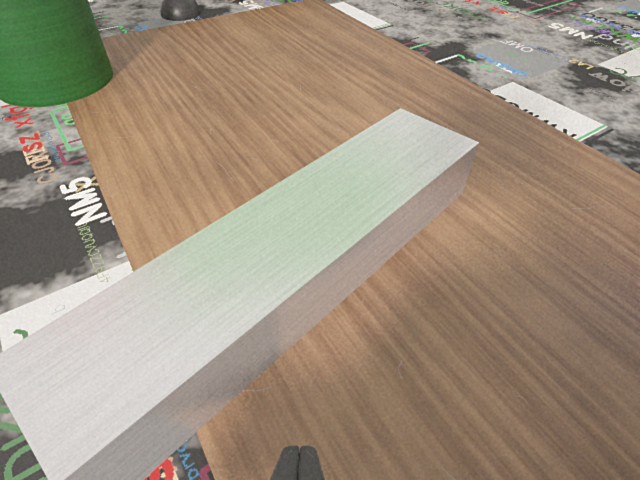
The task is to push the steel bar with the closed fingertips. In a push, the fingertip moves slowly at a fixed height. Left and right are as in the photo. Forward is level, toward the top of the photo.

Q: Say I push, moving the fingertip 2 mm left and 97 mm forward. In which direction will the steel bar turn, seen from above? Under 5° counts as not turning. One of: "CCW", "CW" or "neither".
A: neither
